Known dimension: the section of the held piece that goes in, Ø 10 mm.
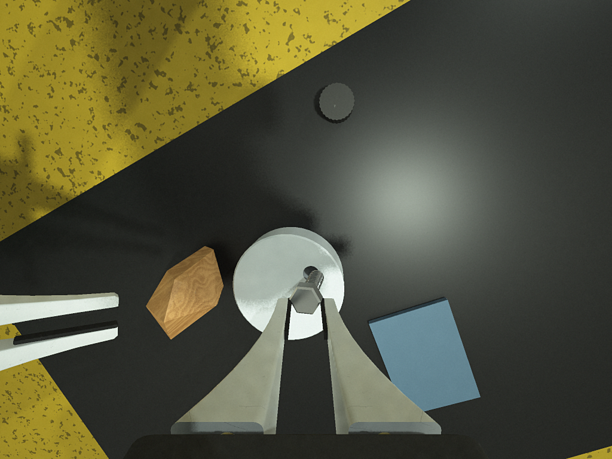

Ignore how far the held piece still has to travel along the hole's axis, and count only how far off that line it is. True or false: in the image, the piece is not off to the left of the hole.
True

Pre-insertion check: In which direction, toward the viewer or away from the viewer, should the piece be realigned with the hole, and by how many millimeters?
Away from the viewer, 1.6 mm

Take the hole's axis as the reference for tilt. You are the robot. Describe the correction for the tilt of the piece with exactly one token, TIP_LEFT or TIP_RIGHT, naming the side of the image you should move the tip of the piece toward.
TIP_LEFT

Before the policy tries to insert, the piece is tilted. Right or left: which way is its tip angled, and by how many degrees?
Right, 6.8 degrees
